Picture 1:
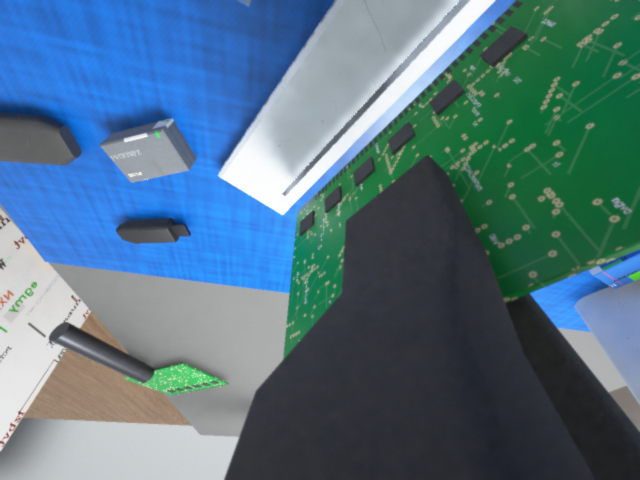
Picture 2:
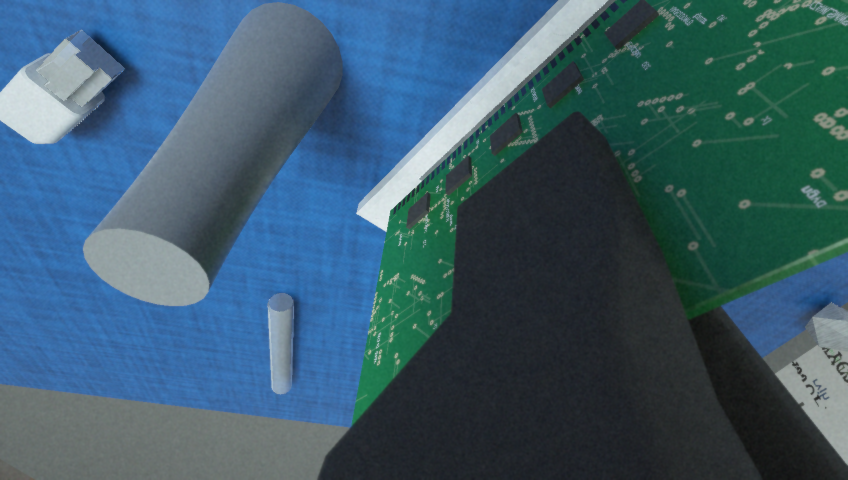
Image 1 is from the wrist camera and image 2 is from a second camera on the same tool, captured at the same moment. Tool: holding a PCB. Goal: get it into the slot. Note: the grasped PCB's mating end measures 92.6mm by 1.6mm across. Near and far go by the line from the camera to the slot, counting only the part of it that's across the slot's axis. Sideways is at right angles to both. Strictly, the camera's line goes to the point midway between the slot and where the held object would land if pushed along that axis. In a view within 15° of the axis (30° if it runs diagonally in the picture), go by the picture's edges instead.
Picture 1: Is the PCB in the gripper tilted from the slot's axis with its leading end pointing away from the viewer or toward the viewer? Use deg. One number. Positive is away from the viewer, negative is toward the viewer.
-1

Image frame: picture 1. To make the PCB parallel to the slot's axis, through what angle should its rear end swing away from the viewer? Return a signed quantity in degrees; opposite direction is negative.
-1

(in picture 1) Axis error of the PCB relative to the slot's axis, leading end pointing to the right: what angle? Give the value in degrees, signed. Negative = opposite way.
0

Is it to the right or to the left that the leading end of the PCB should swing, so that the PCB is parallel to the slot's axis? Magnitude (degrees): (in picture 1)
0 degrees

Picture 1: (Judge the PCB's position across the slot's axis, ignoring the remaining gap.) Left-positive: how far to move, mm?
8 mm

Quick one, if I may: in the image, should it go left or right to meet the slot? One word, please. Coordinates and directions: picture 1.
left
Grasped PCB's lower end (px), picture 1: [386, 128]
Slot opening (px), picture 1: [358, 114]
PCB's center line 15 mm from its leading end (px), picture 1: [394, 153]
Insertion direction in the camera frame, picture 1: [0.02, -0.72, 0.69]
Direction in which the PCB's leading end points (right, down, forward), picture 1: [0.00, -0.74, 0.68]
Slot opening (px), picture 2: [543, 67]
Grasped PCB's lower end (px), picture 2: [516, 96]
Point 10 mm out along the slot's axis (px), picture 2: [550, 85]
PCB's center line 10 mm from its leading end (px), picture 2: [521, 117]
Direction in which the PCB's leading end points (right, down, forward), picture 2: [0.06, -0.69, 0.72]
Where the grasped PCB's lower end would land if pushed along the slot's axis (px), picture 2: [510, 71]
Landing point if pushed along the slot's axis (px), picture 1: [381, 111]
